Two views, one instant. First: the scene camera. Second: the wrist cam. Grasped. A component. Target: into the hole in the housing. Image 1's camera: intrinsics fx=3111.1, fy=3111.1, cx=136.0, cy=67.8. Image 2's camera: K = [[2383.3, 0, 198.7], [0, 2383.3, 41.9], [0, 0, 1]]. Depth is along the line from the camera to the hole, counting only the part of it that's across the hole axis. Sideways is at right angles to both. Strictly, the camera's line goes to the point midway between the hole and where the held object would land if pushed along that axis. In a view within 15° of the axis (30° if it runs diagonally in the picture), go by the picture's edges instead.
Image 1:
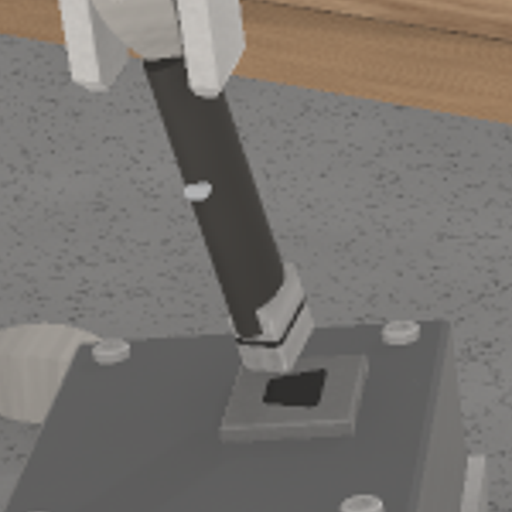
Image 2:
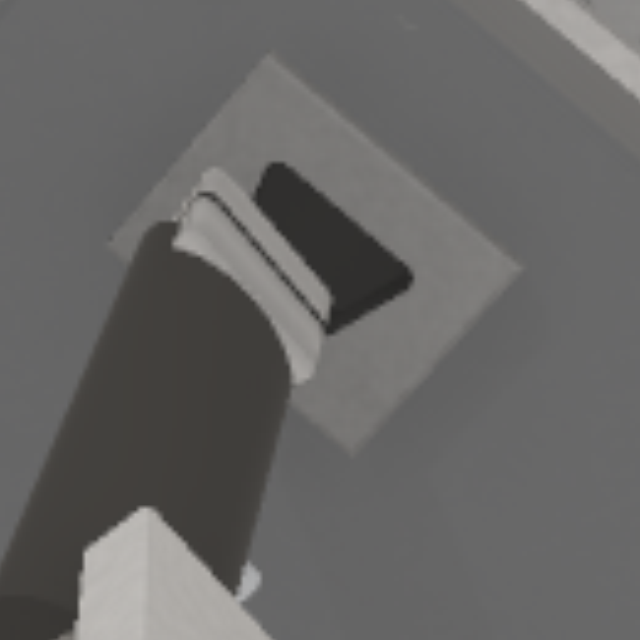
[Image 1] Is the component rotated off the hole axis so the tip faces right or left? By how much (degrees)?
10° right

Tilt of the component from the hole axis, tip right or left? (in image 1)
Right

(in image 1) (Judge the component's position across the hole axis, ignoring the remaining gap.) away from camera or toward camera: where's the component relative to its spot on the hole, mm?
away from camera, 4 mm

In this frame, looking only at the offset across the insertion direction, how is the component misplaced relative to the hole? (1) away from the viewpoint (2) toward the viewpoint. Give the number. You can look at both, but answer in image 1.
1

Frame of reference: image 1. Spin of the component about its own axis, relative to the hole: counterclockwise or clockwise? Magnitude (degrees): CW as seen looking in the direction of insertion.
13° clockwise

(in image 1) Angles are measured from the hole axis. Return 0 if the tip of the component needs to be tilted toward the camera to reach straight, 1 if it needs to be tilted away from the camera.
0

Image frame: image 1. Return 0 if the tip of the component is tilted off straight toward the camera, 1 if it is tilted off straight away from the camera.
1
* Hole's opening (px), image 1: (294, 389)
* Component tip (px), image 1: (277, 351)
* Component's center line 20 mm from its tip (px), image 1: (226, 203)
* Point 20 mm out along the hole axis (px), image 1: (272, 227)
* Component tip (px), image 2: (234, 260)
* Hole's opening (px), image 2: (309, 259)
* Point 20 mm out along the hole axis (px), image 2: (255, 361)
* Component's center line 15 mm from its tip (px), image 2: (188, 392)
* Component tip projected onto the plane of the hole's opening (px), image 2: (243, 245)
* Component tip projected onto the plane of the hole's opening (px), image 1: (281, 378)

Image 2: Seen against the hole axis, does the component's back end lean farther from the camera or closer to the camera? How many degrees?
10° farther

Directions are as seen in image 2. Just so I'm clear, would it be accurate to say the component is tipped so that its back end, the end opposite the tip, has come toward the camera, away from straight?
No

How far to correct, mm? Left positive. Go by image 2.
-4 mm

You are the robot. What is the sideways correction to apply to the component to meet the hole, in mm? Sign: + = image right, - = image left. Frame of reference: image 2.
+4 mm
